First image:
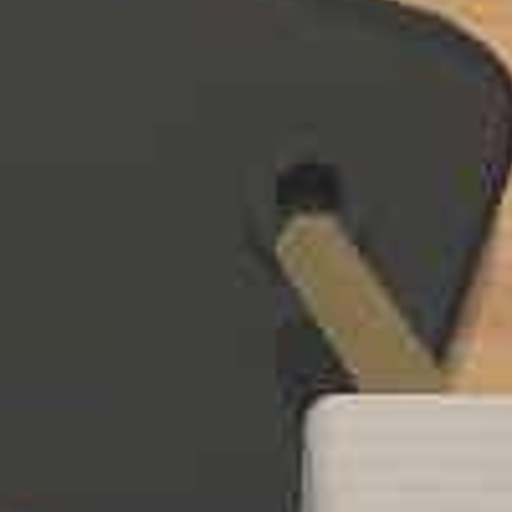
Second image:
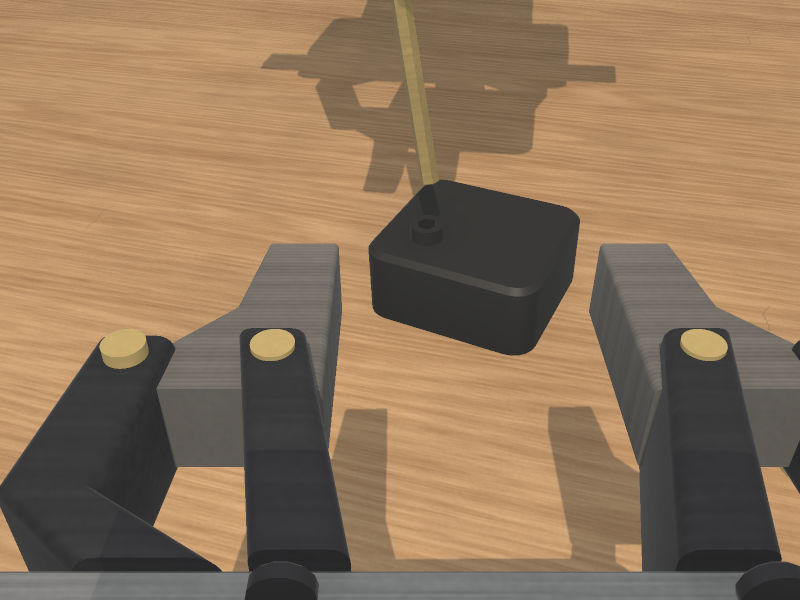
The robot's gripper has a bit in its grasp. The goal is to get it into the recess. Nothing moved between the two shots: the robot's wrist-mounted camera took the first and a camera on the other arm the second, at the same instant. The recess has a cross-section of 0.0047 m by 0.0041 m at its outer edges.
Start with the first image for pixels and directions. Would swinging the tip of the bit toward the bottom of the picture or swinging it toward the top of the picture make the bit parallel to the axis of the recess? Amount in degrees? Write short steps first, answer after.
Tip at [309, 245]
10 mm back along its center line: [350, 308]
If it were straight, that would be at [320, 273]
The difference has a component of 35.9 px toward the bottom of the picture
At about 18.33 px/mm, that's 35.9 / 18.33 = 2.0 mm
Its back end leans asin(2.0 / 10) = 12° that way, so its tip points toward the top of the picture
=> 12° down
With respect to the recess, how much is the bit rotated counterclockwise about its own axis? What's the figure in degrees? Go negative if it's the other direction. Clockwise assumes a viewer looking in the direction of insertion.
17
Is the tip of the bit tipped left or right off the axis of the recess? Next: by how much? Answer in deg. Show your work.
Tip at [309, 245]
10 mm back along its center line: [350, 308]
If it were straight, that would be at [320, 273]
The difference has a component of 31.5 px right
At about 18.43 px/mm, that's 31.5 / 18.43 = 1.7 mm
Its back end leans asin(1.7 / 10) = 10° that way, so its tip points left
=> 10° left
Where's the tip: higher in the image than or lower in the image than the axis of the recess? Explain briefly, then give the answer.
Tip at [309, 245], recess at [309, 195]
Gap along the axis ≈ 10.4 mm
Pushed straight in, it lands at [299, 219]
Its miss has a component of 24.4 px toward the bottom of the picture
Scale that way ≈ 16.43 px/mm
Offset = 24.4 / 16.43 = 1.5 mm
=> lower
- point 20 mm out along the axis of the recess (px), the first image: [331, 244]
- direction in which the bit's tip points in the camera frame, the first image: [-0.16, -0.47, 0.87]
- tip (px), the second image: [429, 182]
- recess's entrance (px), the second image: [426, 223]
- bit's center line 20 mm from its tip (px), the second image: [416, 96]
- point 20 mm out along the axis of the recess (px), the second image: [425, 148]
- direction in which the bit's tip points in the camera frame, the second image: [0.17, 0.89, 0.42]
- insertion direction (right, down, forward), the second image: [0.03, 0.78, 0.62]
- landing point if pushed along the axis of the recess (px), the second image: [430, 220]
